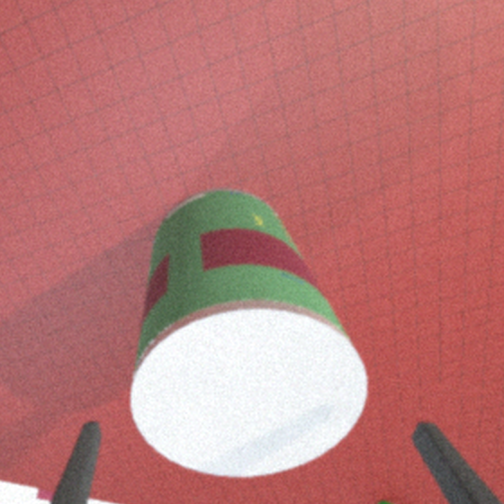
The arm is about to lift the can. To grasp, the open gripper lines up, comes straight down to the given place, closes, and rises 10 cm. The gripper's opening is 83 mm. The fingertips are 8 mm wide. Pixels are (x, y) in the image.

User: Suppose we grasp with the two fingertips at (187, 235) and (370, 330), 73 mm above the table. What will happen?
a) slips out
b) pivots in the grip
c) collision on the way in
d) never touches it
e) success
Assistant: a
